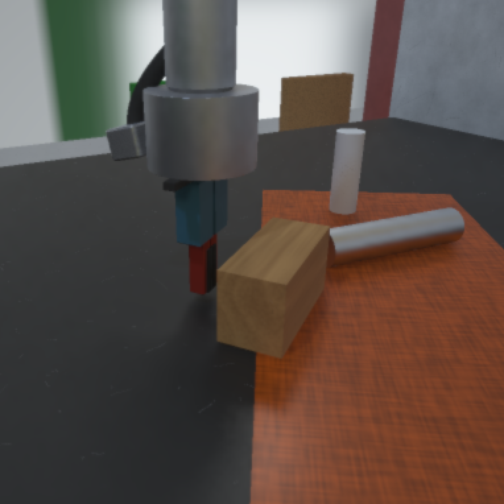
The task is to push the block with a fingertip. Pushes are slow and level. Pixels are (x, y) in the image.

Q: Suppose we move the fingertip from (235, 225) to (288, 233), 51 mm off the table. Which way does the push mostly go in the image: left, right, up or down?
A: right

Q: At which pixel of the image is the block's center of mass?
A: (276, 280)

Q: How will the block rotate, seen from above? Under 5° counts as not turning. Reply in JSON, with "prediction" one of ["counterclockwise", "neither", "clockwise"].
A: {"prediction": "clockwise"}
